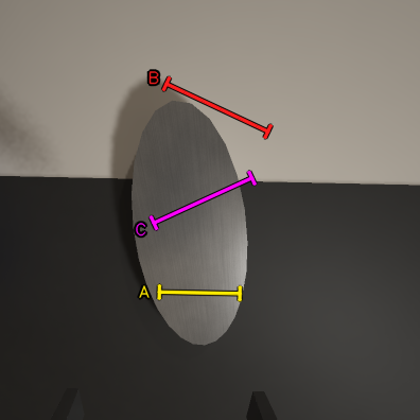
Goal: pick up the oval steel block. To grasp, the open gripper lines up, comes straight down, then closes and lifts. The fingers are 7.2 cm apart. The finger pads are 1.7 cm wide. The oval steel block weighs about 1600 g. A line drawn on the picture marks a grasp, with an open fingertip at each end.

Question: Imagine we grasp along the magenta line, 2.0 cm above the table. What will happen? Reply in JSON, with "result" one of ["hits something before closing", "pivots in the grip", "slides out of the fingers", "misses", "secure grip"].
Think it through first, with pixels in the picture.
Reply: Open fingertips: (153, 222) and (251, 177)
Way in: clear.
Between the pads: nothing. They close 0.4 cm short of it.
Answer: {"result": "misses"}
